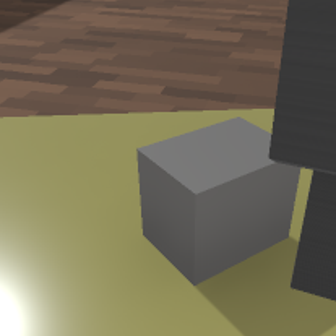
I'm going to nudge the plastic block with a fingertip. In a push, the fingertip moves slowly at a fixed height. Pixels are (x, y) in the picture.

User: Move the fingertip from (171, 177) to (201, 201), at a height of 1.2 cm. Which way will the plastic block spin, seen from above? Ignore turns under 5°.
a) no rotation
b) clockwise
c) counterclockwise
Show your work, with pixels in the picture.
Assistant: In the picture, it goes mostly right.
The center of mass is at (217, 196). Projected to the push's height, it's at (216, 214).
The push's line passes through the center of mass.
Pushing right, through the center of mass, slides it with almost no turn.
Answer: a
